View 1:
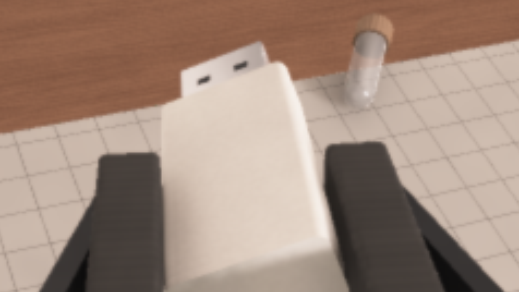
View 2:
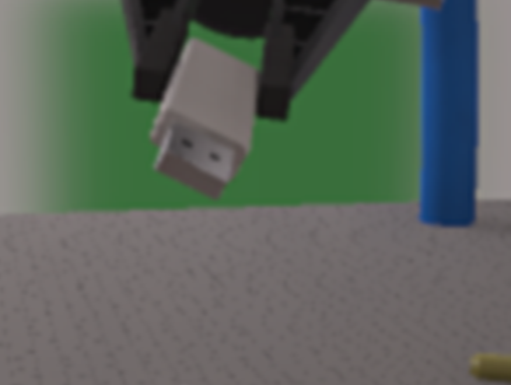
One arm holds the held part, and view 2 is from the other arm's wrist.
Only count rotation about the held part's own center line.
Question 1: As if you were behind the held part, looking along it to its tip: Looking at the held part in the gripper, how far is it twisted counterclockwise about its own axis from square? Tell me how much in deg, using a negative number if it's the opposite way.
20
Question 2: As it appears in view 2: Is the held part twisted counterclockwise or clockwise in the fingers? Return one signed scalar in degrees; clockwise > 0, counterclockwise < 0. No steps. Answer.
20
